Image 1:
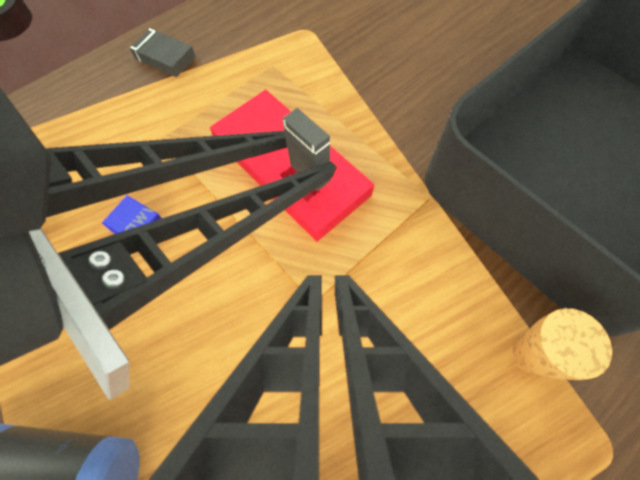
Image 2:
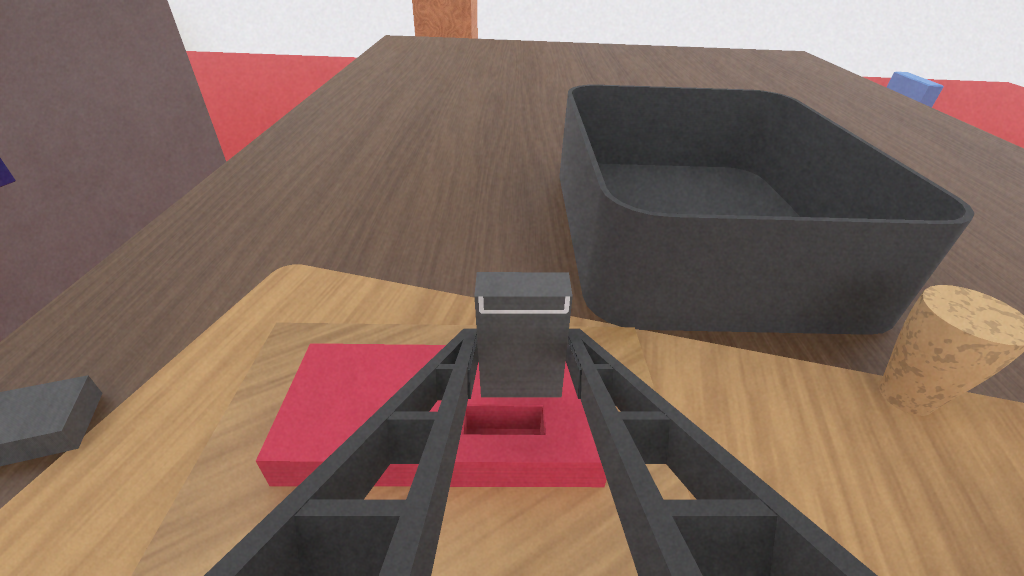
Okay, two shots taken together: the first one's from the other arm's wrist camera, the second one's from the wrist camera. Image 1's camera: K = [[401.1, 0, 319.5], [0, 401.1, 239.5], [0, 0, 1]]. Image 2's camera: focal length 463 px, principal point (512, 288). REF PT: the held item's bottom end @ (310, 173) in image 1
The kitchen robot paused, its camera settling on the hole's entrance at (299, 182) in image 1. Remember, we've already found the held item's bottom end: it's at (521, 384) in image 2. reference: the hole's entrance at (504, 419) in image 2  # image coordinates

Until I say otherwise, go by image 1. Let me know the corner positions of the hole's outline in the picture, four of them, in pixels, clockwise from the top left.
(279, 175), (292, 165), (320, 190), (306, 201)

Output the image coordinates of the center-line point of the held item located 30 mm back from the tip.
(306, 137)

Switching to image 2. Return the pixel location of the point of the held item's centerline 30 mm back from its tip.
(522, 306)

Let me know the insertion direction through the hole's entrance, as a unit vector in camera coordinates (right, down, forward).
[-0.03, 0.79, 0.62]

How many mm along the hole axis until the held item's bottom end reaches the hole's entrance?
10.6 mm

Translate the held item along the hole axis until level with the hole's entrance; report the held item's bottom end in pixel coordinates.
(519, 407)

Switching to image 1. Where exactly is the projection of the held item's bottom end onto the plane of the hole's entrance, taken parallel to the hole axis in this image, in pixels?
(310, 183)

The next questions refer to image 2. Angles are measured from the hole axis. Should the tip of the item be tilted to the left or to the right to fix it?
The tip should be tilted to the left.

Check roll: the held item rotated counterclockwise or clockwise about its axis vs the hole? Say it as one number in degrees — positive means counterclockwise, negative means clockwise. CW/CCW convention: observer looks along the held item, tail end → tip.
-0.8

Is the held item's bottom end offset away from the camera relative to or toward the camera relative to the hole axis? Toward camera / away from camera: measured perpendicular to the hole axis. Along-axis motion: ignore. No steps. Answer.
Away

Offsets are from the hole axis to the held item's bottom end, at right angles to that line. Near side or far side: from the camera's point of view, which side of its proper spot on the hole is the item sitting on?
Far side
